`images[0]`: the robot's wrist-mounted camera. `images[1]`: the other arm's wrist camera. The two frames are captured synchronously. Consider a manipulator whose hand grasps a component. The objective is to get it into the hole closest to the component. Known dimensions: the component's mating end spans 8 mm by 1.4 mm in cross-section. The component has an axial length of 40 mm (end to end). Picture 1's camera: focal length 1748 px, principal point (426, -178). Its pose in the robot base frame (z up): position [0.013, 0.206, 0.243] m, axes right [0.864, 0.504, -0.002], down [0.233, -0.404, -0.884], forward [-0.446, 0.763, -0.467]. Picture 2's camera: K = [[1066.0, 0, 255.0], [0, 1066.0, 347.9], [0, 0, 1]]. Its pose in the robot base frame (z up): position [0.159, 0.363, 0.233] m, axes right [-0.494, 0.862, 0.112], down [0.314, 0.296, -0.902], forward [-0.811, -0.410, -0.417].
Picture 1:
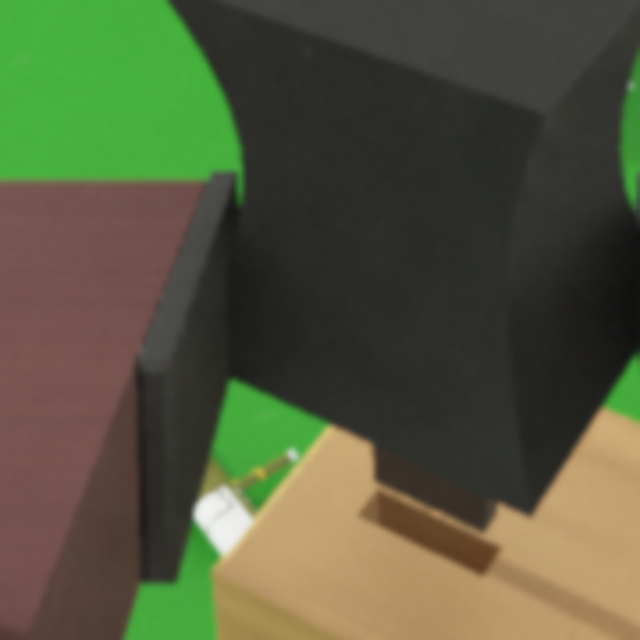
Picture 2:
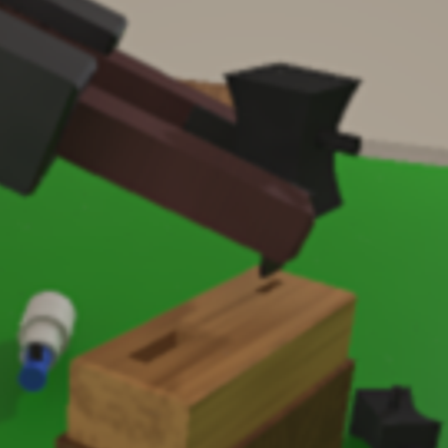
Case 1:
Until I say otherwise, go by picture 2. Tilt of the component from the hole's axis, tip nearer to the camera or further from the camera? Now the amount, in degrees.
0°
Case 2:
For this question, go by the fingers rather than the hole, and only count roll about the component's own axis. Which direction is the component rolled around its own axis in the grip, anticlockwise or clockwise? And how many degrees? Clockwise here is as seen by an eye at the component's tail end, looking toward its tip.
Clockwise, 30°
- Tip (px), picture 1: (434, 500)
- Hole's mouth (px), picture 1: (428, 531)
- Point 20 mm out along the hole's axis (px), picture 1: (428, 287)
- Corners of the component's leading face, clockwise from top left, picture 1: (384, 466), (496, 519), (485, 536), (372, 482)
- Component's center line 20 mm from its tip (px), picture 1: (434, 251)
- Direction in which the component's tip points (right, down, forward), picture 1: [0.00, 0.88, 0.47]
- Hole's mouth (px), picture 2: (269, 286)
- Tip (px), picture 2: (270, 273)
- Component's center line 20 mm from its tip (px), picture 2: (282, 178)
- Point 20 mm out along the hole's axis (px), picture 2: (281, 193)
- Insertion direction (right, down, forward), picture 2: [-0.11, 0.90, 0.42]
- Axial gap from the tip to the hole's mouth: 3.0 mm
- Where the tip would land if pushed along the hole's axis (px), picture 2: (268, 286)
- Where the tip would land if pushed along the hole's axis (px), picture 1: (434, 534)
